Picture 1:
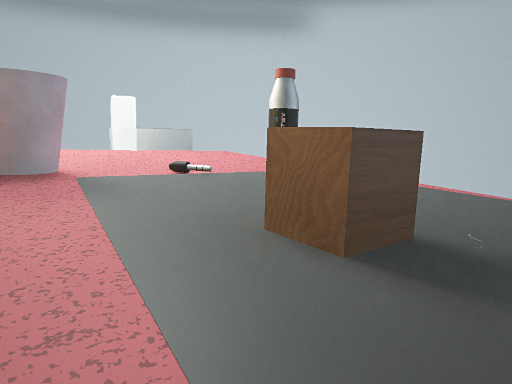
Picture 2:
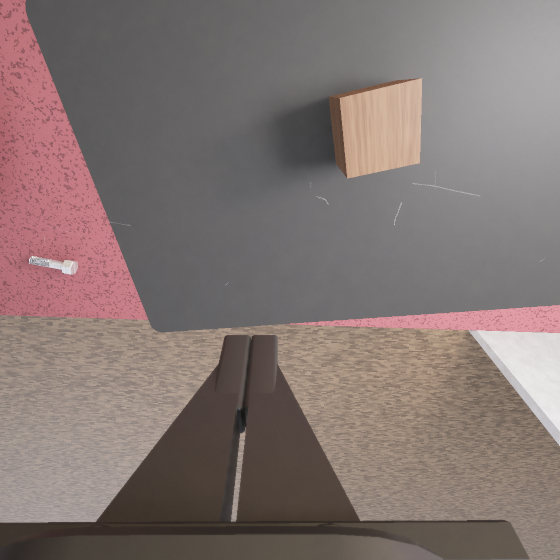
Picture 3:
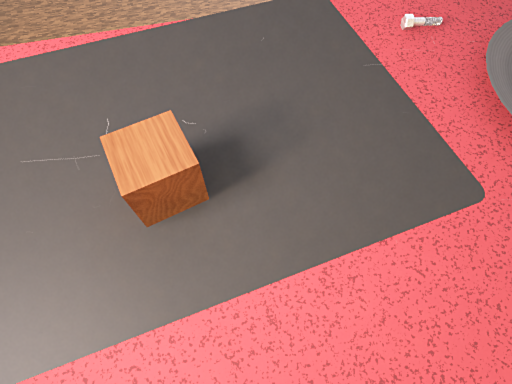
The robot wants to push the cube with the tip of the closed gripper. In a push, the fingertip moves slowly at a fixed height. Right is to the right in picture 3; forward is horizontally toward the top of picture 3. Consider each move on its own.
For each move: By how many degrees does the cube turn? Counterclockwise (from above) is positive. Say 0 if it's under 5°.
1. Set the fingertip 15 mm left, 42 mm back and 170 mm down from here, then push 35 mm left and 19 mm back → 21
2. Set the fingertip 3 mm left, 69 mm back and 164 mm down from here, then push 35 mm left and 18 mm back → -38
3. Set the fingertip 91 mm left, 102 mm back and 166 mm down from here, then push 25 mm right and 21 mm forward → 0
